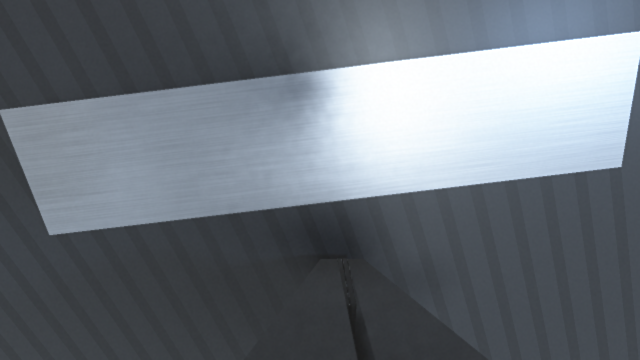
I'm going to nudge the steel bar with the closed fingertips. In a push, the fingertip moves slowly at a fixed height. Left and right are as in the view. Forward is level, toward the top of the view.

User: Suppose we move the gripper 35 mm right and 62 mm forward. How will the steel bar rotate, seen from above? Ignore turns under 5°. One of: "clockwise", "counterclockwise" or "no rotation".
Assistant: counterclockwise

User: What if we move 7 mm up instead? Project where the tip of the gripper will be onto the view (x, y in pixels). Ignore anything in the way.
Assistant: [342, 291]
